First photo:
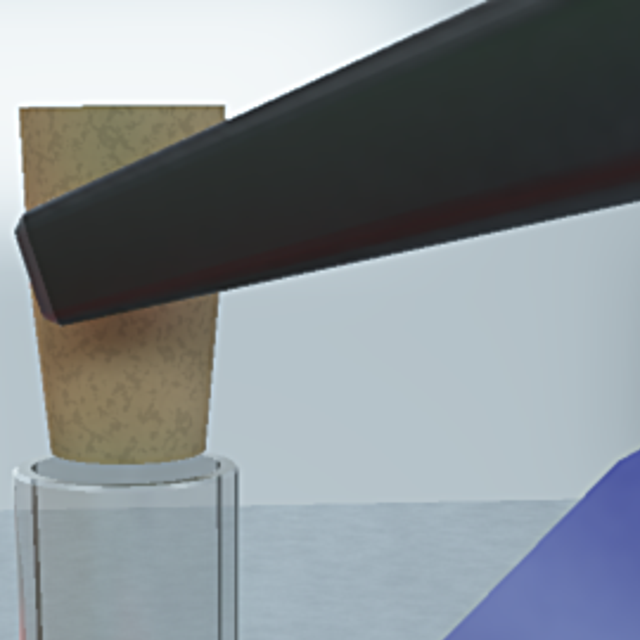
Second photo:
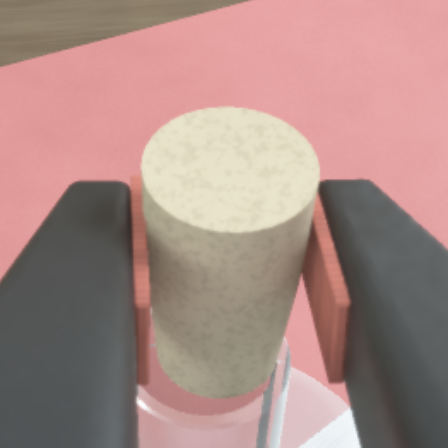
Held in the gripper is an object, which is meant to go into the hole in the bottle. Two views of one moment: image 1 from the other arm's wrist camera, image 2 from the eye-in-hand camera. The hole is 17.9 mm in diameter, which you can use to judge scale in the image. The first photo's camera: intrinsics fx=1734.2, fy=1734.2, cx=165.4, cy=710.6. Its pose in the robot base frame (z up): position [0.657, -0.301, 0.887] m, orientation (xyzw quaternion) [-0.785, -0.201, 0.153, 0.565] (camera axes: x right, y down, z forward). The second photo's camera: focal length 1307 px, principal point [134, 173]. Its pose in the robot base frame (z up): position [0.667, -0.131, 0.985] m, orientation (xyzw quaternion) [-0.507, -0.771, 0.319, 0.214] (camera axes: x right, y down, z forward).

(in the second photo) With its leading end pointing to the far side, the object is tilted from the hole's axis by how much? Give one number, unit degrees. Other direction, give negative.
0
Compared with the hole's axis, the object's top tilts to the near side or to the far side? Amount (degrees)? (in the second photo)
0 degrees
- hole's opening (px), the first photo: [126, 465]
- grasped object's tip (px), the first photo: [128, 450]
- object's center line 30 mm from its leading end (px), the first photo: [122, 115]
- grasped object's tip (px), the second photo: [217, 348]
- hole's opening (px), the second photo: [203, 354]
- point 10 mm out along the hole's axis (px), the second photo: [207, 301]
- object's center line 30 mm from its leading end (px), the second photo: [229, 172]
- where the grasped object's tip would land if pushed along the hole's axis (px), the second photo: [216, 354]
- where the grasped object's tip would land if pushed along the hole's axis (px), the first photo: [128, 462]
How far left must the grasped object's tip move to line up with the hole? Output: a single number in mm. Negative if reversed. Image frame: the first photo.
+0.2
